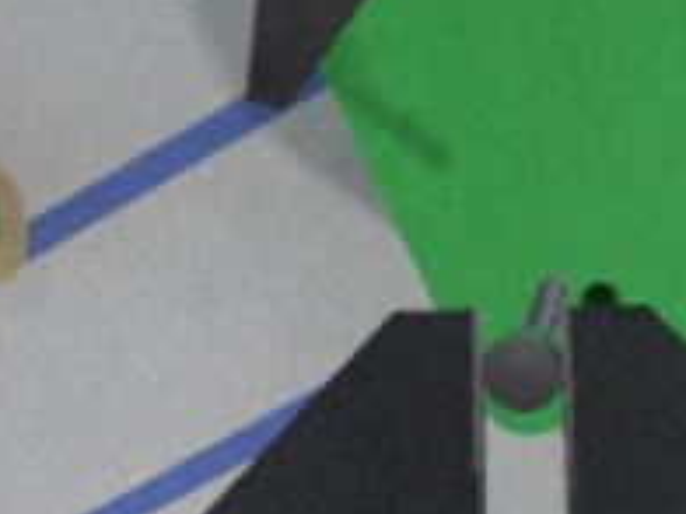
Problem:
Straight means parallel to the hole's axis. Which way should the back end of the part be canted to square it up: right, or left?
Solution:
It should be canted right.
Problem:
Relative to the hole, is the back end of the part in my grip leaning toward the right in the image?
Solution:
No
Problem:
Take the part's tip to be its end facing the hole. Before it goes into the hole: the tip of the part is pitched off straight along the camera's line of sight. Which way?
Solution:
Away from the lens
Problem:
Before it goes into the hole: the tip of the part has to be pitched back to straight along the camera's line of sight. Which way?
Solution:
Toward the lens
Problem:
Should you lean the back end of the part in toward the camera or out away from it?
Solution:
away
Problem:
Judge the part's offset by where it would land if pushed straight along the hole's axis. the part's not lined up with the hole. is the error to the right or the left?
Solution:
to the left
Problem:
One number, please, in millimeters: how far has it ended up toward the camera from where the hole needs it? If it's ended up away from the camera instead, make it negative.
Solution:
+6.9 mm
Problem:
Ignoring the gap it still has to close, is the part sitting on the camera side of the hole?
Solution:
Yes
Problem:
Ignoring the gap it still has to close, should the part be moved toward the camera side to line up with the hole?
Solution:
No
